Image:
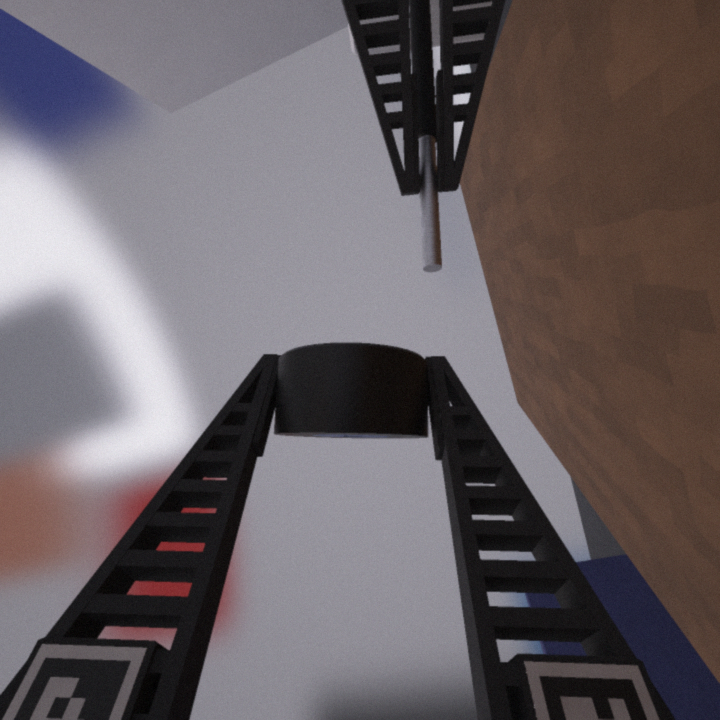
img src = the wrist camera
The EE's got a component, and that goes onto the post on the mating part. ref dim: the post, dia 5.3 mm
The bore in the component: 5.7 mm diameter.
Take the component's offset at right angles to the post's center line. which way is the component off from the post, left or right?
left
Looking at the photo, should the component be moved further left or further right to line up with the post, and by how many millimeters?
Further right, 21.9 mm
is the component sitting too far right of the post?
no
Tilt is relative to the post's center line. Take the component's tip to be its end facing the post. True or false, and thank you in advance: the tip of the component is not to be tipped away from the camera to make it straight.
True
